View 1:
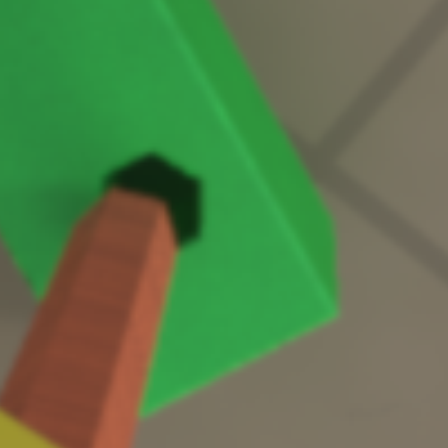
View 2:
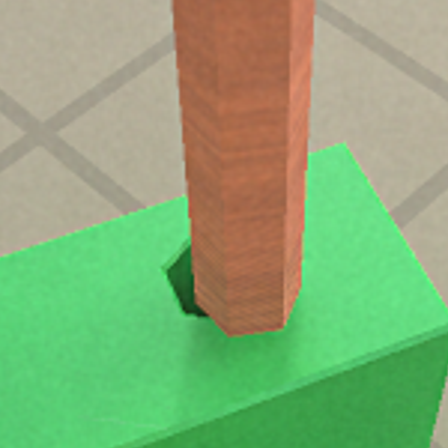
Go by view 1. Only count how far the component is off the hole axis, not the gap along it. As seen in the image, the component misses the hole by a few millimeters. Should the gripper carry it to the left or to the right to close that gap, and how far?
To the right, 1 mm
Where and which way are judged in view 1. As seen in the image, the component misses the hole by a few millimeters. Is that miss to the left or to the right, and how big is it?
To the left, 1 mm
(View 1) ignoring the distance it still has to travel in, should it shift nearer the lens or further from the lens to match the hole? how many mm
nearer the lens, 4 mm
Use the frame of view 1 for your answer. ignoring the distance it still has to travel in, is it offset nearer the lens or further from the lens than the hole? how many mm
further from the lens, 4 mm
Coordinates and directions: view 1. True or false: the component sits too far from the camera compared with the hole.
True
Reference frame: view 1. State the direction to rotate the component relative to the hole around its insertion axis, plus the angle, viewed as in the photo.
clockwise, 16°
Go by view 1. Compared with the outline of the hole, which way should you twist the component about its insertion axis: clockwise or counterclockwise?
Twist it clockwise.
